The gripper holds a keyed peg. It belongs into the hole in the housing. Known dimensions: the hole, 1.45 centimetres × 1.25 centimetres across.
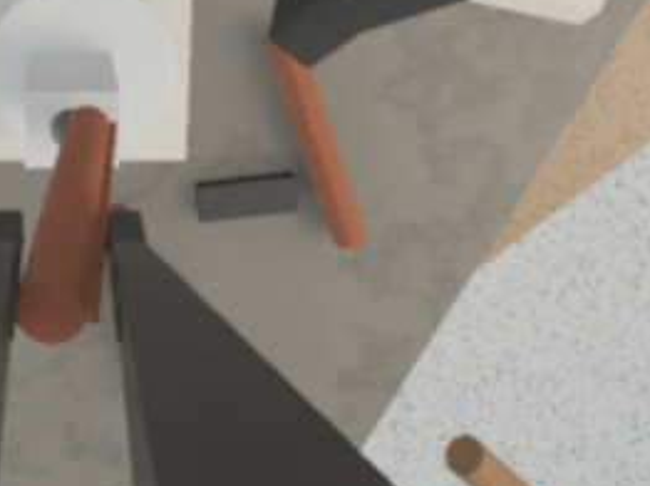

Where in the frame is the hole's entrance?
(71, 130)
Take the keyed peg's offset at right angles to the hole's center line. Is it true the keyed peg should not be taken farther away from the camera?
No
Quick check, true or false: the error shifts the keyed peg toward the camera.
True
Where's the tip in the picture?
(88, 125)
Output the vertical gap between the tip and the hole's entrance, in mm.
3.5 mm
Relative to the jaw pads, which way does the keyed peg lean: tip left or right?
Right
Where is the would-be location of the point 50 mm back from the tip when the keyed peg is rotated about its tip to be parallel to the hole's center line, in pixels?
(95, 210)
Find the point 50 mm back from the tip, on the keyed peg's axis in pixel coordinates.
(70, 210)
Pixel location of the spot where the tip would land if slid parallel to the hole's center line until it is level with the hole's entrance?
(87, 120)
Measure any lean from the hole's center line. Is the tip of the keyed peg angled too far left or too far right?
Too far right
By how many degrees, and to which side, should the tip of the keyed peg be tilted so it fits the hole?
6° to the left
